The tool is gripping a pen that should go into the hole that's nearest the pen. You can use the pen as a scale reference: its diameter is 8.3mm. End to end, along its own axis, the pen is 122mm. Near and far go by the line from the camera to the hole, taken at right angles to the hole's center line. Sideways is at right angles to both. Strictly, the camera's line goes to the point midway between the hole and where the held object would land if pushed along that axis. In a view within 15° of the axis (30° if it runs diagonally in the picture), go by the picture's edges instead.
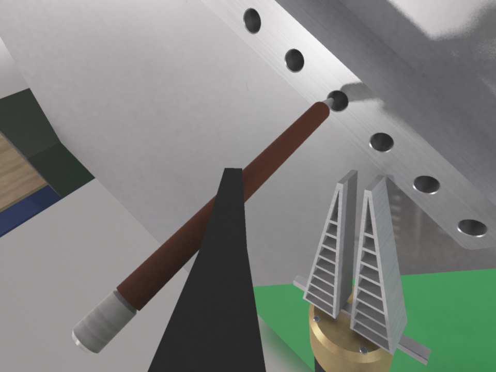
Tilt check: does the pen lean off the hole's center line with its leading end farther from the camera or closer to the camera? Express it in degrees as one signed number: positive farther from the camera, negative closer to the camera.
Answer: -3.3
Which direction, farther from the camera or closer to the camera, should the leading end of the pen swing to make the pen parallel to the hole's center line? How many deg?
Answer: 3.3° farther
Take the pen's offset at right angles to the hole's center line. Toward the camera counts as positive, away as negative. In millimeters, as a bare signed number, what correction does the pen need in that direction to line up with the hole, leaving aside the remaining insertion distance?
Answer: -2.4
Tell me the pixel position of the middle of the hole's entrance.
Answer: [337, 101]
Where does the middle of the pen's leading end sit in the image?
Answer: [334, 97]
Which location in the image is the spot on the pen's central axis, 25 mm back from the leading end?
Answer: [305, 125]
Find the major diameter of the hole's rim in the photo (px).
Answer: 21
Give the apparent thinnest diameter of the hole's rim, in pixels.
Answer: 20
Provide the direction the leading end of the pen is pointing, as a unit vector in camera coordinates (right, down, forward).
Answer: [0.63, -0.63, 0.46]
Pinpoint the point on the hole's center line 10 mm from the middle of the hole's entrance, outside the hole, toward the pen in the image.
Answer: [327, 111]
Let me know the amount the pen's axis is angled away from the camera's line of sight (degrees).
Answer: 36.2
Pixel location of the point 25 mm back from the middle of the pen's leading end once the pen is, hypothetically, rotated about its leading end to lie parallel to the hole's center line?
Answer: [307, 122]
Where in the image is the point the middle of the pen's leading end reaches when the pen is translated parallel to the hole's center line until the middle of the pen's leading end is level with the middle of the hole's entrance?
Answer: [337, 94]
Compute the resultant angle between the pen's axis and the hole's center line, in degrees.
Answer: 3.3
